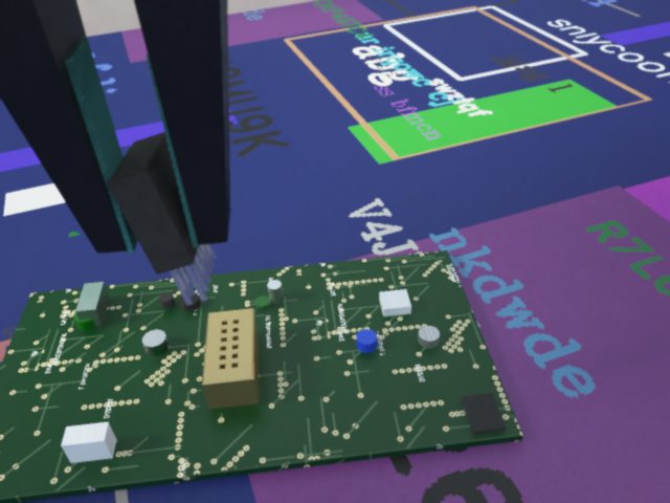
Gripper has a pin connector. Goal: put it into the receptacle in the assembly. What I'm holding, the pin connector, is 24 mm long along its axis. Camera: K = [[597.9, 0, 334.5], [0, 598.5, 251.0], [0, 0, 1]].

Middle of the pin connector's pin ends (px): [202, 279]
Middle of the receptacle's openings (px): [229, 342]
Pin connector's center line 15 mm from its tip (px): [164, 204]
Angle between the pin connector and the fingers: 16°
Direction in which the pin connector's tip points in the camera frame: [0.29, 0.82, 0.50]
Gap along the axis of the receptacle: 29 mm
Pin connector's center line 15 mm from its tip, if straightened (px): [184, 207]
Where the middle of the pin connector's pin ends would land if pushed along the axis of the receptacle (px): [228, 388]
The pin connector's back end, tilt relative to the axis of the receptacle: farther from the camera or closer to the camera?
Farther
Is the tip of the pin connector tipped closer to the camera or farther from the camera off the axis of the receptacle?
Closer
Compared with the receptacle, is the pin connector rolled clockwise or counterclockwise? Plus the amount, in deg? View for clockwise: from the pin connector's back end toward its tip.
1° clockwise
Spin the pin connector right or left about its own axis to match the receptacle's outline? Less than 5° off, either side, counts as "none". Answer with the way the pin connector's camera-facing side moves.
none
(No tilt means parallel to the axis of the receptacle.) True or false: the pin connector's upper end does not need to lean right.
false
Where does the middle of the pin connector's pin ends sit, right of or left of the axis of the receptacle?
Left
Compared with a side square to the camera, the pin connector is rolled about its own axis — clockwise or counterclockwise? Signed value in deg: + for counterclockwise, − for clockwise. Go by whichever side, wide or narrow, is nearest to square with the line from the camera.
-21
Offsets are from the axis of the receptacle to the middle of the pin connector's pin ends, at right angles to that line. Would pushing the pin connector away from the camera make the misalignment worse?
No
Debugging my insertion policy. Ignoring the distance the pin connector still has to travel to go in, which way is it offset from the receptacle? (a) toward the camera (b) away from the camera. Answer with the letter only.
a
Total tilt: 16°
